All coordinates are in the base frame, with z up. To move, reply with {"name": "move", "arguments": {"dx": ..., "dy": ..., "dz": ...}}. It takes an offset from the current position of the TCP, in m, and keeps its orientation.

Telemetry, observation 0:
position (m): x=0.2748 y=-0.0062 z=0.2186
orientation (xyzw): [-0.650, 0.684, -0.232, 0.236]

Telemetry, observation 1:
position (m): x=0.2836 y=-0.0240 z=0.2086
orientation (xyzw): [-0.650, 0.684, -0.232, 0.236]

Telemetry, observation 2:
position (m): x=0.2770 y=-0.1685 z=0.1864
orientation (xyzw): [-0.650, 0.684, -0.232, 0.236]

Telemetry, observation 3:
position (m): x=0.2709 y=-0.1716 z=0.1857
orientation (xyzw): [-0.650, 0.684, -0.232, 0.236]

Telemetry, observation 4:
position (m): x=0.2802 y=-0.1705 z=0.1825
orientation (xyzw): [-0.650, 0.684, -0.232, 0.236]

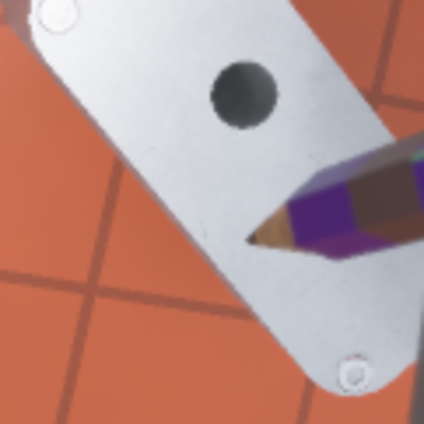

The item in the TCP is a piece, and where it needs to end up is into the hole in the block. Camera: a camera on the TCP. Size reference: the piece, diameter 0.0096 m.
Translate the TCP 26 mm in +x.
{"name": "move", "arguments": {"dx": 0.0260, "dy": 0.0000, "dz": 0.0000}}
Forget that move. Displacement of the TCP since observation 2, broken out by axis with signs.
x=0.0032 y=-0.0020 z=-0.0039
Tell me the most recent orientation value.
[-0.650, 0.684, -0.232, 0.236]
